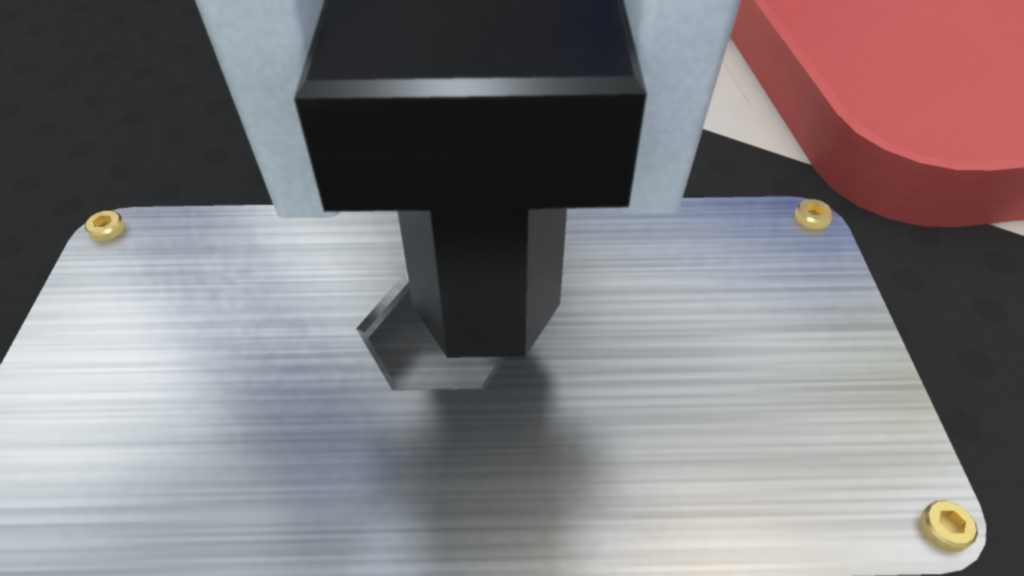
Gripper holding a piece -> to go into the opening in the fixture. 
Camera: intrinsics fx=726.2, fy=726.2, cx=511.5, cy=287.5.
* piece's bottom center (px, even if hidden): [486, 310]
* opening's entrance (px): [442, 327]
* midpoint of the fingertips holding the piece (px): [479, 172]
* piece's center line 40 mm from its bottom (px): [475, 53]
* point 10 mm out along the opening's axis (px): [436, 283]
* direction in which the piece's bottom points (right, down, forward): [0.00, 0.66, 0.75]
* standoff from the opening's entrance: 8.1 mm
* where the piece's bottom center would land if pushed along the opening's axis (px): [488, 345]

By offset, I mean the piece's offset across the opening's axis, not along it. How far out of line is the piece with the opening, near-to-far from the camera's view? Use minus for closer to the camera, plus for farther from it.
-4.4 mm

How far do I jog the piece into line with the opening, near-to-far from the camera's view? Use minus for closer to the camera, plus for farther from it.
+4.4 mm

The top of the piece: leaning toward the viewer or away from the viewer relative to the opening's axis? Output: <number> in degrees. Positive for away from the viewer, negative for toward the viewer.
0
